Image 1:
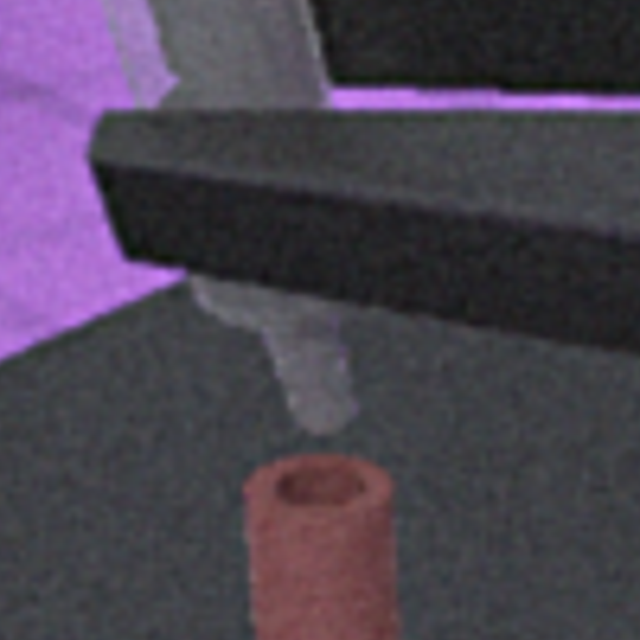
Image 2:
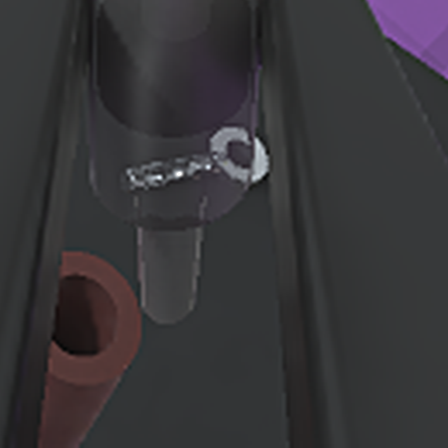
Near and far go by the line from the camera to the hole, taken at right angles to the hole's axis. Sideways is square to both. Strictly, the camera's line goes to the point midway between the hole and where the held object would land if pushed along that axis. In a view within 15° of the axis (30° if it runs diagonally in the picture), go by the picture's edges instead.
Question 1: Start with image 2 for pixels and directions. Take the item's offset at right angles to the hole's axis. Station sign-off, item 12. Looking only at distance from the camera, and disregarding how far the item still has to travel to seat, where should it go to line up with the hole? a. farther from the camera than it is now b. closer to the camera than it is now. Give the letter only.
b
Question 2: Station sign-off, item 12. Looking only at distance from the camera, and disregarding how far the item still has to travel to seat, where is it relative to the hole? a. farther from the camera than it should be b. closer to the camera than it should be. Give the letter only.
a
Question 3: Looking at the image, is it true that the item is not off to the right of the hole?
No
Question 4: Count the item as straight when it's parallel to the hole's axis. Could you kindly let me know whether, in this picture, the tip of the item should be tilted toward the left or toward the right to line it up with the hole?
The tip should be tilted toward the left.
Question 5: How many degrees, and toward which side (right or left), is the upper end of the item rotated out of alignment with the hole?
21° to the left
